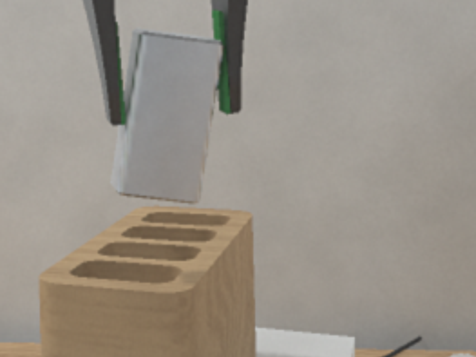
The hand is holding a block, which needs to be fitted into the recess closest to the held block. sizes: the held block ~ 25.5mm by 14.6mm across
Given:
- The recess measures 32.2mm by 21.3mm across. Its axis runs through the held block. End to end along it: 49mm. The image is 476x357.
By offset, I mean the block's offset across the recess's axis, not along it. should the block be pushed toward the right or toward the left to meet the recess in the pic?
toward the left
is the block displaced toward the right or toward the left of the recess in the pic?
toward the right
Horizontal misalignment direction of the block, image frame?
right
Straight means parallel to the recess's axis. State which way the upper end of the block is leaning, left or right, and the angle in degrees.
Right, 10 degrees
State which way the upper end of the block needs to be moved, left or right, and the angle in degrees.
Left, 10 degrees
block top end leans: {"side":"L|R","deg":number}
{"side":"R","deg":10}
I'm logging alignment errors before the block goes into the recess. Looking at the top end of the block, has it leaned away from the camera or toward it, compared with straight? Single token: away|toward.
toward
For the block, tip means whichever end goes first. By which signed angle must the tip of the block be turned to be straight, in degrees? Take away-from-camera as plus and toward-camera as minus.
-3°
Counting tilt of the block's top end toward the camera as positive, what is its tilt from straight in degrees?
3°
